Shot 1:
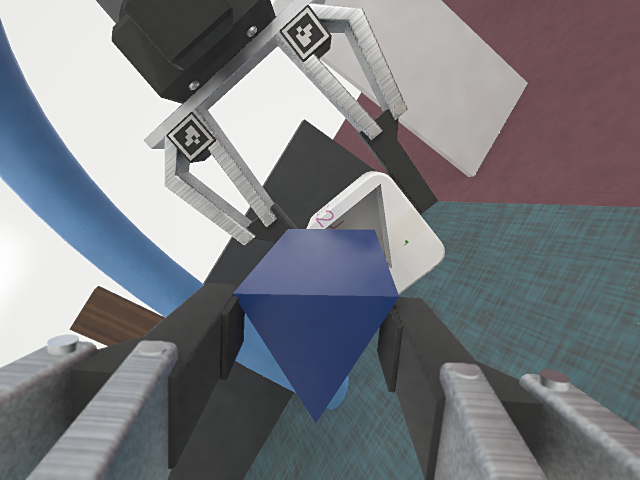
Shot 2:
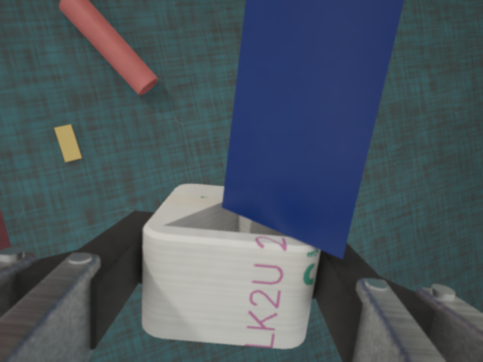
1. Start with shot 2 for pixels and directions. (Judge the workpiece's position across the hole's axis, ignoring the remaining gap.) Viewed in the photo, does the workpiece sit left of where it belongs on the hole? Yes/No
No

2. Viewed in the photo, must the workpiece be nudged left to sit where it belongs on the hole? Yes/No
Yes

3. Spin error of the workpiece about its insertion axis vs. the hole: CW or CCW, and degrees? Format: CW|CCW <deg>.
CW 39

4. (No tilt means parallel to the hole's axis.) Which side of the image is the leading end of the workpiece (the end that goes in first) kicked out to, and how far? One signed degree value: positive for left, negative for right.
2°

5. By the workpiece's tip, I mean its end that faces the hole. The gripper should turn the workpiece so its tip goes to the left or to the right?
So the tip goes to the right.

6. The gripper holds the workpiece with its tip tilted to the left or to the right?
The tip is tilted to the left.
